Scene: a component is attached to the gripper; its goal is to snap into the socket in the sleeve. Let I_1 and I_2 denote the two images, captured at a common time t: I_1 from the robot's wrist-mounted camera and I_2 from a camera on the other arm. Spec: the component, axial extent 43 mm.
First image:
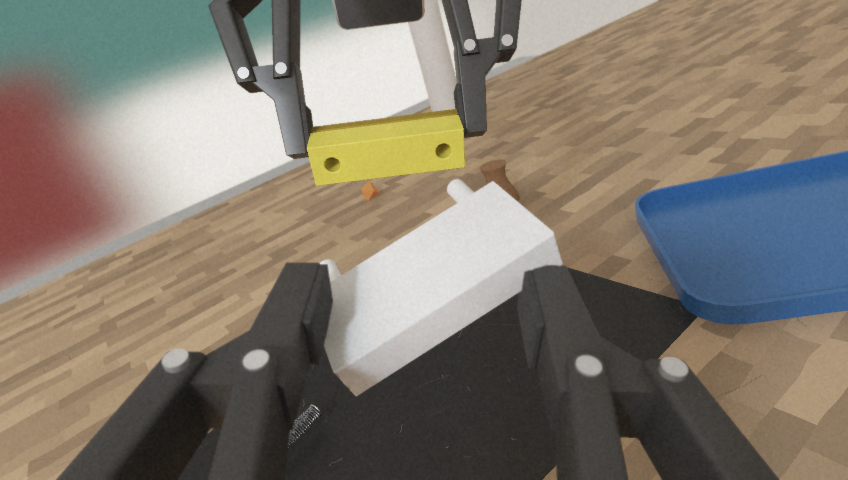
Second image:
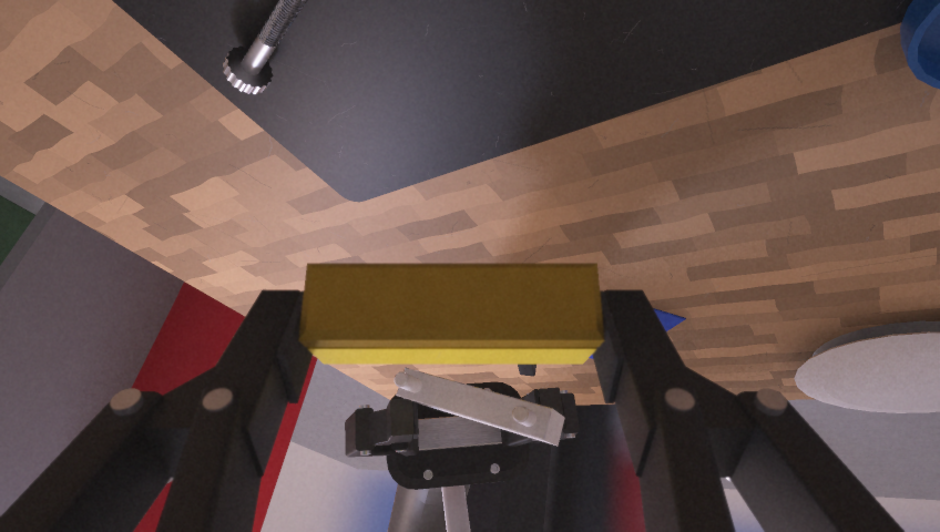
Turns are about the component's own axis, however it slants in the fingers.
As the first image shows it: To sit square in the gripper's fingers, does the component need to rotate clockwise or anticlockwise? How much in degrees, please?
clockwise, 23°

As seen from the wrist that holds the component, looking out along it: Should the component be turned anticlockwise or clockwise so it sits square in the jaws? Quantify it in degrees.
clockwise, 23°
